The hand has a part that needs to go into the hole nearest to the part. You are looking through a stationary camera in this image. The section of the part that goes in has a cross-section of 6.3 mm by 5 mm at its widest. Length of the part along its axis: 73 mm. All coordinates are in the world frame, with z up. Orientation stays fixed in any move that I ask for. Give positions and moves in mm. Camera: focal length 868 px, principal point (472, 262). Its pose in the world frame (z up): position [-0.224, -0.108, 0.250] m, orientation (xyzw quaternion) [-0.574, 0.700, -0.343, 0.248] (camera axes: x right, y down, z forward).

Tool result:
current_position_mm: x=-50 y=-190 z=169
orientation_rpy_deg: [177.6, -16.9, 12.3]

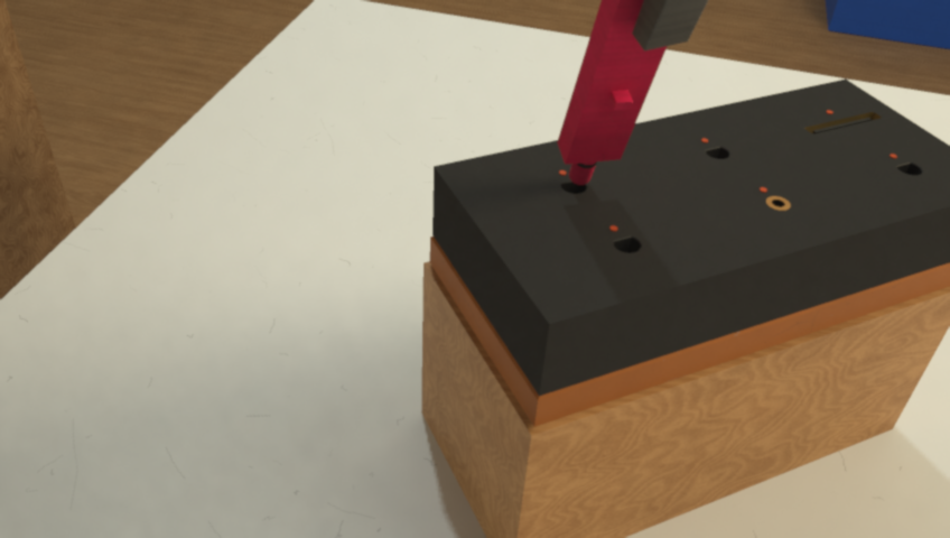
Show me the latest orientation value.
[177.6, -16.9, 12.3]

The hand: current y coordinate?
-190 mm
